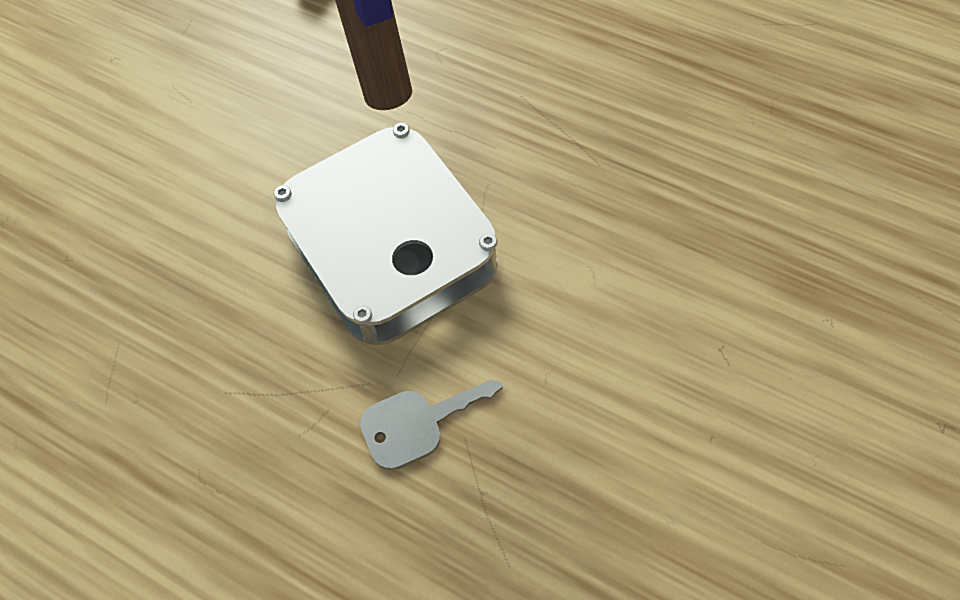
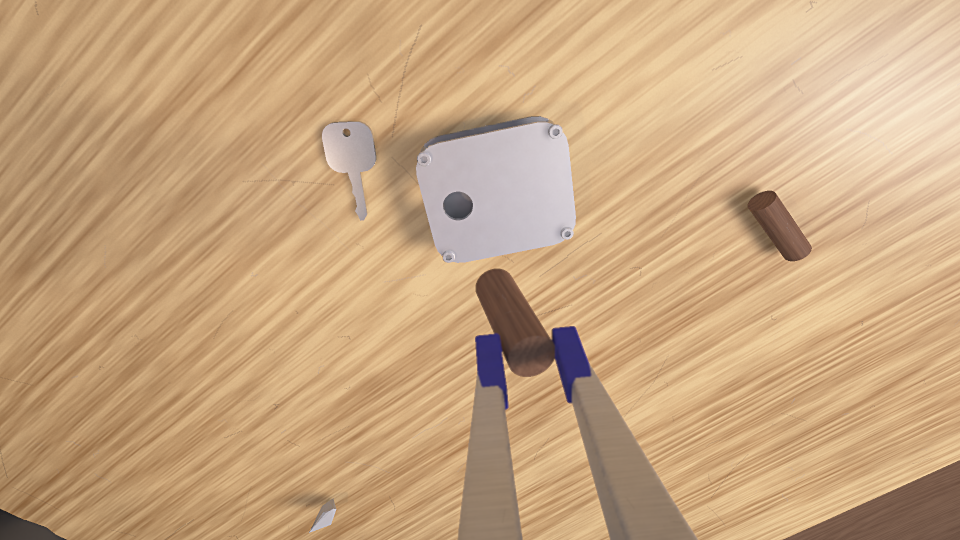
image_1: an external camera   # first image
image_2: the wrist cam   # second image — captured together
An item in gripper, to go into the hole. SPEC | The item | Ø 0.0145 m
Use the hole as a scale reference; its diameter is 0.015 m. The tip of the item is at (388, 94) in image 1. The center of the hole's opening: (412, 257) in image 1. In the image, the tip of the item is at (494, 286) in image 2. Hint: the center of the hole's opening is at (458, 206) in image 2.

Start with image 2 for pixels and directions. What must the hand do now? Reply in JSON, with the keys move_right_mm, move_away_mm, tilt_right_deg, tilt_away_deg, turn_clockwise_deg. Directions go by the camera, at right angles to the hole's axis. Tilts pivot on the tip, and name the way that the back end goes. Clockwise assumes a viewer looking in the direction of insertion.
{"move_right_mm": -12.2, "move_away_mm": -7.3, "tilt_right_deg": -10, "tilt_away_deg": 0, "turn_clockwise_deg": 0}
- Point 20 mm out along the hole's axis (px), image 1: (405, 227)
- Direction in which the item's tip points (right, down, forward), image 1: [0.13, 0.60, 0.79]
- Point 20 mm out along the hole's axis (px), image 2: (458, 220)
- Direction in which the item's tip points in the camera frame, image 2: [-0.22, -0.44, 0.87]
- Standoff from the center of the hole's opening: 70.0 mm
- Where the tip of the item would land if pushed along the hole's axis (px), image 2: (483, 217)
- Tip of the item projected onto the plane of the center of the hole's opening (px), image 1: (417, 224)
